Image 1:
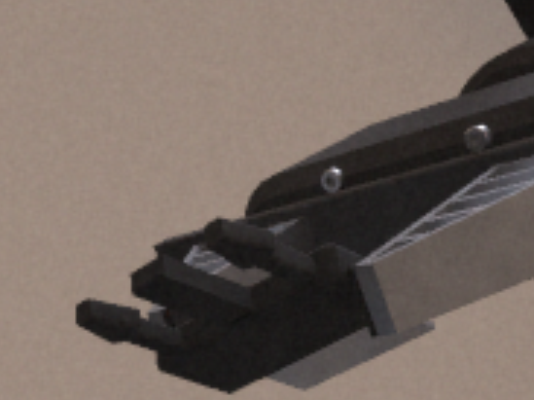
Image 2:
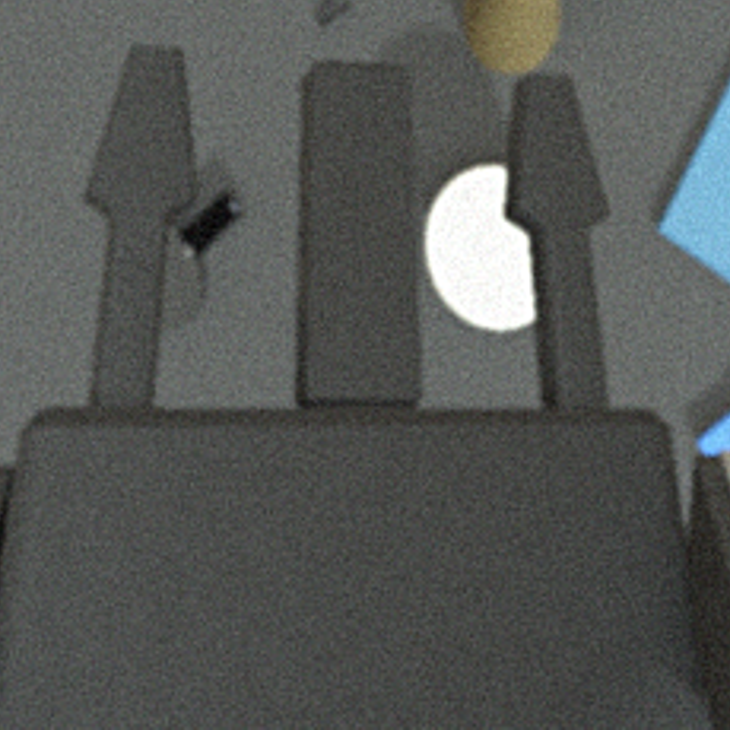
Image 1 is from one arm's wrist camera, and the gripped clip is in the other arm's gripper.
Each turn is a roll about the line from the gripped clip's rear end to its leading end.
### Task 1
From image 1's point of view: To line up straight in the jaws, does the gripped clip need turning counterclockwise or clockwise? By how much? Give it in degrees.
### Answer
15.3° clockwise
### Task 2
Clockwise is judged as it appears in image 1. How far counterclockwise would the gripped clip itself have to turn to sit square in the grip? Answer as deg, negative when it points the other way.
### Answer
-15.3
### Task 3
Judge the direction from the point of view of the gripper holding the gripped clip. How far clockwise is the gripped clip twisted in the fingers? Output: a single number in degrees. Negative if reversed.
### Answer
15.3
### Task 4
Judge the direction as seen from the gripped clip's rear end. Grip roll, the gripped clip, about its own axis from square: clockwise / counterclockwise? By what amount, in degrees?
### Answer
15.3° clockwise
